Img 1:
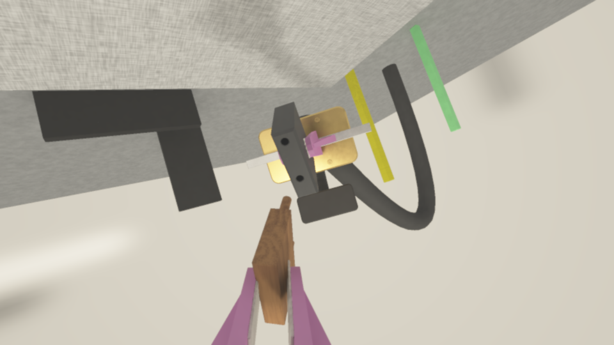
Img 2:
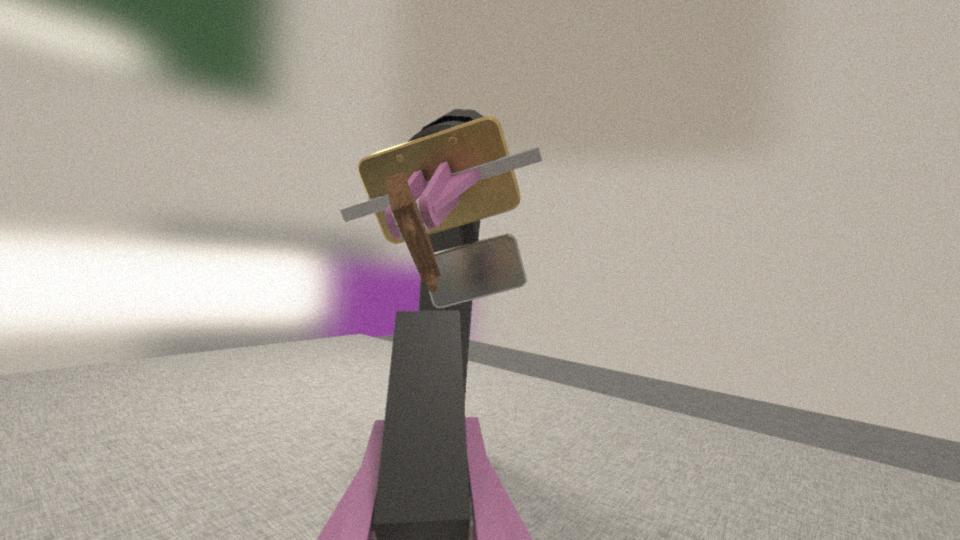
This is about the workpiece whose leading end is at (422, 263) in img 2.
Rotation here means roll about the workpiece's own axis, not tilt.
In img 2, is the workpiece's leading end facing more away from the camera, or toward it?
Toward
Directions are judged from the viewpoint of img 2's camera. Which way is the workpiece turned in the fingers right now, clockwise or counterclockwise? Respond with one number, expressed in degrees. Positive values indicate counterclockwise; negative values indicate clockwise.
-5
